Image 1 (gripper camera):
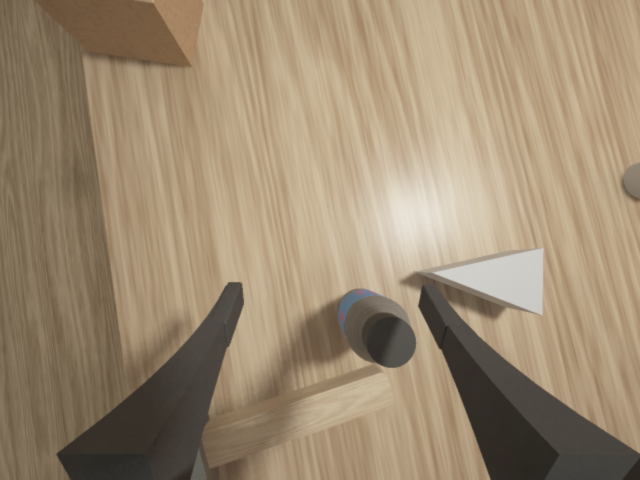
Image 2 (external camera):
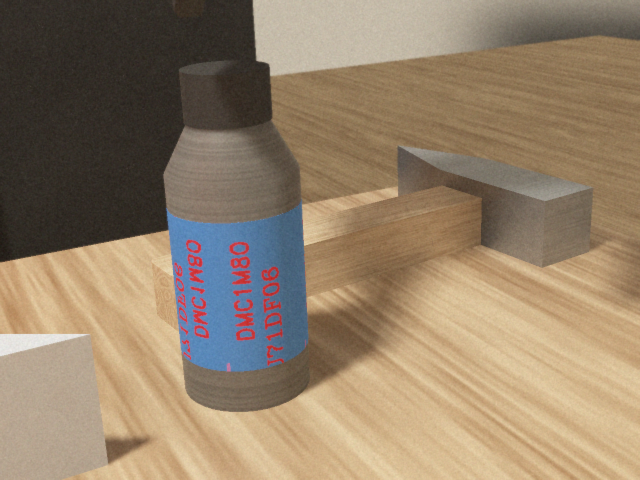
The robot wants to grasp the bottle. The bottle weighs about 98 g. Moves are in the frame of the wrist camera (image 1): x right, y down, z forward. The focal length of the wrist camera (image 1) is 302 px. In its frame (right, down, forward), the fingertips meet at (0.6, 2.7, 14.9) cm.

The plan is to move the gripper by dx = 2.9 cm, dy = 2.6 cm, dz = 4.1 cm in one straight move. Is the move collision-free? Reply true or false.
true

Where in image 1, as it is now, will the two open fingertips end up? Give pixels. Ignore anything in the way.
(306, 324) and (444, 325)

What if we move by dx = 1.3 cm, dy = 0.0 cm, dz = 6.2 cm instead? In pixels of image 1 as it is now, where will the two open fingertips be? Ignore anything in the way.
(284, 276) and (408, 278)

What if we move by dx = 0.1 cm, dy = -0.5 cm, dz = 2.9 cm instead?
(258, 276) and (405, 279)

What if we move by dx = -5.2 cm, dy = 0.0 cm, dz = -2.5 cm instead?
(100, 304) and (314, 307)

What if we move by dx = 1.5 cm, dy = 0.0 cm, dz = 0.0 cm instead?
(273, 293) and (449, 295)

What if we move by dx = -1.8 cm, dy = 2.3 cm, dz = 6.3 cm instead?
(240, 310) and (364, 312)

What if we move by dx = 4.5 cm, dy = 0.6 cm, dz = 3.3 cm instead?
(331, 293) and (475, 295)

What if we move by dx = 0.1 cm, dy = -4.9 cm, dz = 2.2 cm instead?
(255, 199) and (408, 202)

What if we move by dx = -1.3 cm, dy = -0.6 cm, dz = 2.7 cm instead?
(232, 274) and (382, 276)
